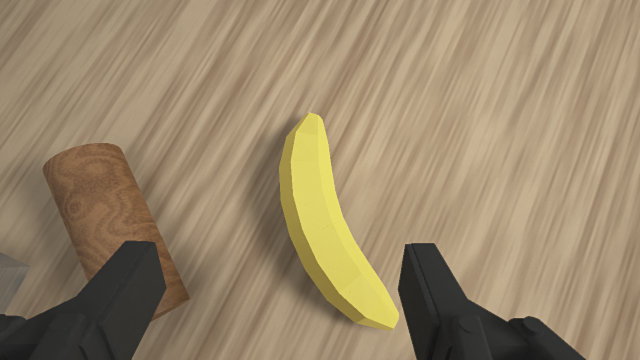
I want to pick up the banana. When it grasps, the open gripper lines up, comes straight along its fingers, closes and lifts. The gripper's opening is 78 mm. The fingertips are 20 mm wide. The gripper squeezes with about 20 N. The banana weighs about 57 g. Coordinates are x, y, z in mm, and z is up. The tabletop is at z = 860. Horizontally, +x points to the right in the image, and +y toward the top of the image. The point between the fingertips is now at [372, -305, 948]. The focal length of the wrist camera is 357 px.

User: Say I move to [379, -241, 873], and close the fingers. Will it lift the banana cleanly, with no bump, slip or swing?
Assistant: Yes.
